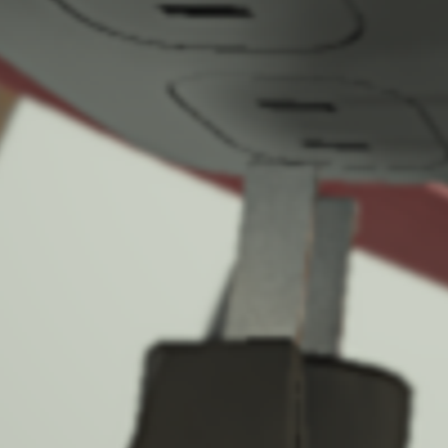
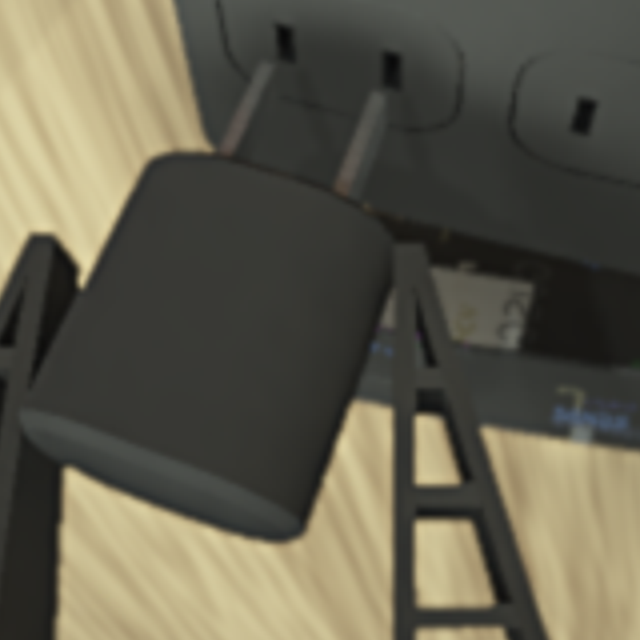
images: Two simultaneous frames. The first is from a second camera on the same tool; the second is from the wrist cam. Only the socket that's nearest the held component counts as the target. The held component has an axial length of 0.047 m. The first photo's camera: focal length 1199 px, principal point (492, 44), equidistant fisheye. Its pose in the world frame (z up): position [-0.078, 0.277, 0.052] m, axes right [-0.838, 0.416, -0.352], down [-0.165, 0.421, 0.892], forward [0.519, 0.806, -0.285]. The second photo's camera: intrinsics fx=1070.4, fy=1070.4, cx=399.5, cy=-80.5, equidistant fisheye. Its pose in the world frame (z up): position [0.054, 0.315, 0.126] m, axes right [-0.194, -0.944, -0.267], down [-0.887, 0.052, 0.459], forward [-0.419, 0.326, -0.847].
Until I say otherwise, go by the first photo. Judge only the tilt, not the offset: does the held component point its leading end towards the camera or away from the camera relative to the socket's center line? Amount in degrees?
0 degrees
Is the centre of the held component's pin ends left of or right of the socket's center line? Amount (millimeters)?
0.3 mm left
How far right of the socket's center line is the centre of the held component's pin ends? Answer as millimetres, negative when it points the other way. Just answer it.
-0.3
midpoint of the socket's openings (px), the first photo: (316, 126)
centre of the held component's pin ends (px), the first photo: (305, 180)
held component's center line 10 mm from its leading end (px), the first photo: (292, 288)
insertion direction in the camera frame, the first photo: [0.08, -0.94, 0.34]
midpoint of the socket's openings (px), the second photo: (338, 57)
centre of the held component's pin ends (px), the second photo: (325, 92)
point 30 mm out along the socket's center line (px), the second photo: (241, 287)
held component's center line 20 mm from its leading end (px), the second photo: (259, 245)
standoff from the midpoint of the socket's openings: 5.2 mm
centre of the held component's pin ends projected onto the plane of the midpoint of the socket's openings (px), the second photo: (339, 56)
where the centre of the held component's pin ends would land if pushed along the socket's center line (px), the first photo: (312, 126)
